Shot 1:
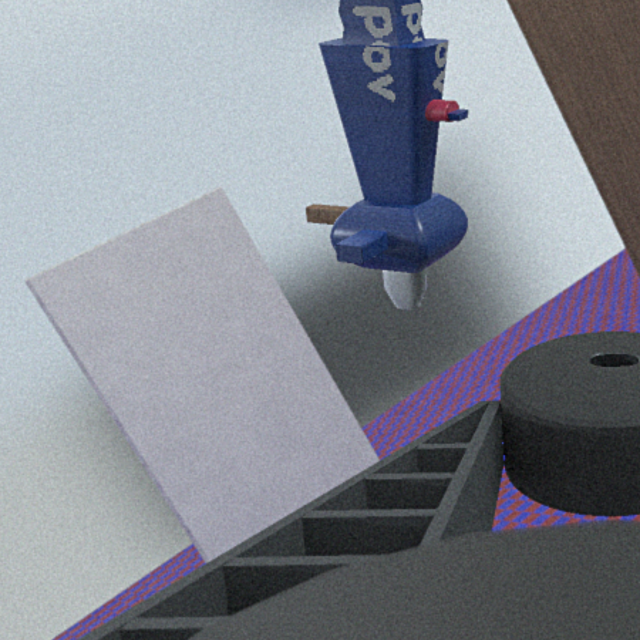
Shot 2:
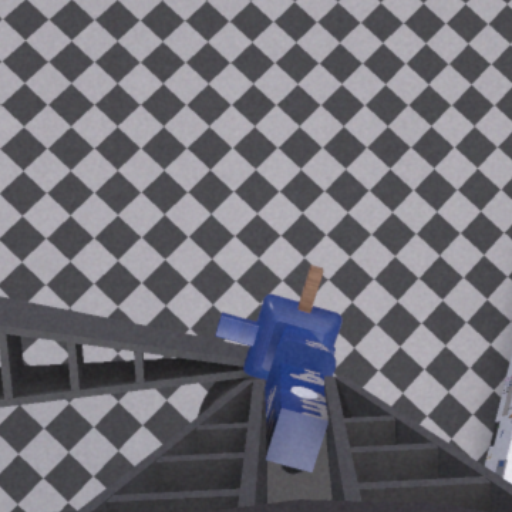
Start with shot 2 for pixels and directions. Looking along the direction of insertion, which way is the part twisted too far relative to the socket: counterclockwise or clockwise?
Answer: clockwise
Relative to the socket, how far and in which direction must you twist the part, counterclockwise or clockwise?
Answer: Twist it 19° counterclockwise.
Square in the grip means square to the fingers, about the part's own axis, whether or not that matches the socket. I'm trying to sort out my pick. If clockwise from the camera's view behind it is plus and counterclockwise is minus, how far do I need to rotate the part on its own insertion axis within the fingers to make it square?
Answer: -19°
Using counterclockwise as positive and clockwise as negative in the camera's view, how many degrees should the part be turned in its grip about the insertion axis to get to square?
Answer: +19°
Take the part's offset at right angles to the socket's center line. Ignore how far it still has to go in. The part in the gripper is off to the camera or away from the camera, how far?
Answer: To the camera, 33.9 mm.
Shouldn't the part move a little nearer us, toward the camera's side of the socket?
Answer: No
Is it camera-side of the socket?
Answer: Yes.
